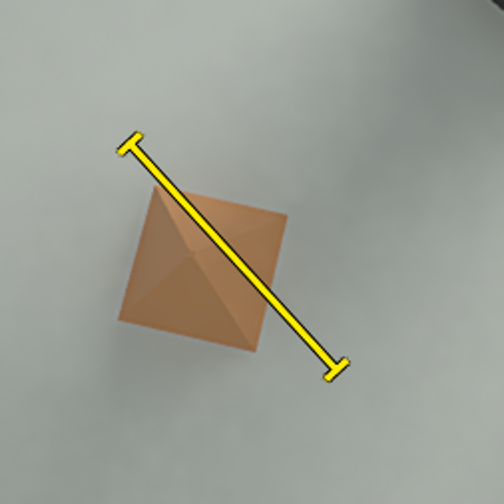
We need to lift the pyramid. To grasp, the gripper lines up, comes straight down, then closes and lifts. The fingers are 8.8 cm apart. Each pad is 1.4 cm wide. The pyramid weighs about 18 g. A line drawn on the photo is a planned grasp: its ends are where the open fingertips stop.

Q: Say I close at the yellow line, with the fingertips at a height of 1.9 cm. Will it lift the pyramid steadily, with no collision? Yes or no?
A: No
